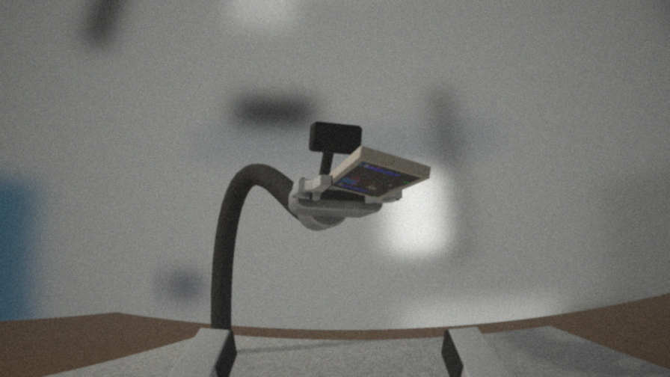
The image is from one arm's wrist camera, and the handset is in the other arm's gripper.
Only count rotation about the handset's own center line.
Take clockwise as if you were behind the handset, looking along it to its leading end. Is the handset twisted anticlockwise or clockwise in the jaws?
Anticlockwise
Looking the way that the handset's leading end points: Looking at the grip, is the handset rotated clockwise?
No
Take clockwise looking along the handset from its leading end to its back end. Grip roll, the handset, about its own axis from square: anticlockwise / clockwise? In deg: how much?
Clockwise, 11°
